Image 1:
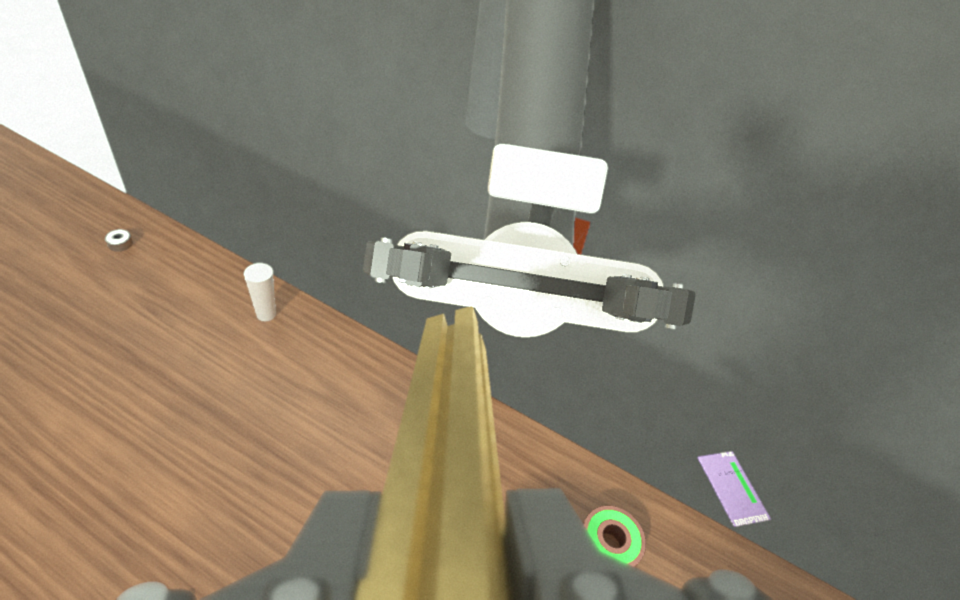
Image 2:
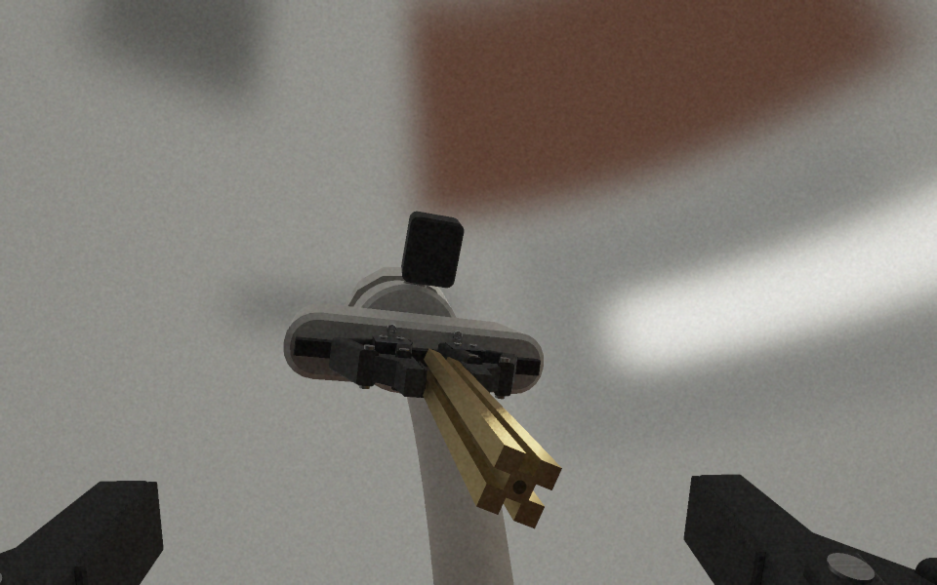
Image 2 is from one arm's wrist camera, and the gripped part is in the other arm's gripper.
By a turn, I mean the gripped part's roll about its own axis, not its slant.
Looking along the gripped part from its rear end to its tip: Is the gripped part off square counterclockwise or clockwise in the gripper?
counterclockwise
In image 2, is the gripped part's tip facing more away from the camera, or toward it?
toward
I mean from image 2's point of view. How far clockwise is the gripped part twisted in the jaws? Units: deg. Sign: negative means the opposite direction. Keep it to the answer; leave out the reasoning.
18
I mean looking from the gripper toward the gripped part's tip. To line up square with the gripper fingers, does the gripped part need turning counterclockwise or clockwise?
clockwise
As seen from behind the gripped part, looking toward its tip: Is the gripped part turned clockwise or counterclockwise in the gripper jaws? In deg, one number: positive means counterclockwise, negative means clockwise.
18
